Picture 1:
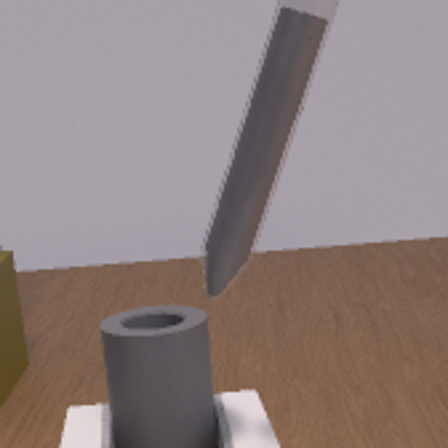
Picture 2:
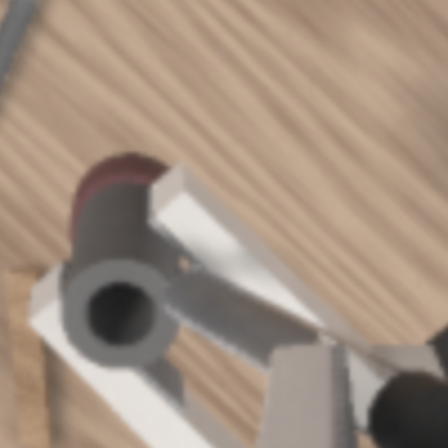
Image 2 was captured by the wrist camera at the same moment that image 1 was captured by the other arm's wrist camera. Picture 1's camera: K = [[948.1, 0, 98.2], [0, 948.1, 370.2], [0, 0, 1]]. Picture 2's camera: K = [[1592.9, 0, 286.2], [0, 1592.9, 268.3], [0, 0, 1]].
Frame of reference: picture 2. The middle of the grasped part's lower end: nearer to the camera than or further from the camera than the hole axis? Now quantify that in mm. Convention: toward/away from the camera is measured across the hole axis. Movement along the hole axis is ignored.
Nearer, 7 mm

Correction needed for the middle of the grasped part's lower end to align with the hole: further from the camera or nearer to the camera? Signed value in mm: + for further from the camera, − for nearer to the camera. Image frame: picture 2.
7
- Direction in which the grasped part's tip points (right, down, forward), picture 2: [-0.39, -0.17, 0.90]
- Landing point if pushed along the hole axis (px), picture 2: [173, 277]
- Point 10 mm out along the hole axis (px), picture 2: [118, 340]
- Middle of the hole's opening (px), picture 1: [153, 320]

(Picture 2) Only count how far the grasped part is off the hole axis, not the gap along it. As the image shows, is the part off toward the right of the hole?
Yes

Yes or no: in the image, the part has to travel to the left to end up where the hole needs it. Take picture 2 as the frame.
Yes
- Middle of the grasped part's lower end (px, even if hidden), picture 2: [173, 284]
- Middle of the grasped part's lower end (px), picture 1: [211, 298]

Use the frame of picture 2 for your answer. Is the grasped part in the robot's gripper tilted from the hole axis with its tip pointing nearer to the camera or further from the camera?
Further

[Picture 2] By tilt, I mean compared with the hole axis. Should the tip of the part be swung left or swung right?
It should be swung right.

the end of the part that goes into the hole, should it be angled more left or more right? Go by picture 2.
right
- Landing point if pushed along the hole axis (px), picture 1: [212, 314]
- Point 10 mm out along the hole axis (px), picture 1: [147, 265]
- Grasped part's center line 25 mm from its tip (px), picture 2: [230, 316]
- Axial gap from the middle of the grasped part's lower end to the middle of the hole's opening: 3 mm
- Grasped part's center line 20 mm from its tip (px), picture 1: [247, 189]
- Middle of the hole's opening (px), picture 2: [120, 315]
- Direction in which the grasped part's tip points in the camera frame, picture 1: [-0.25, 0.88, 0.40]
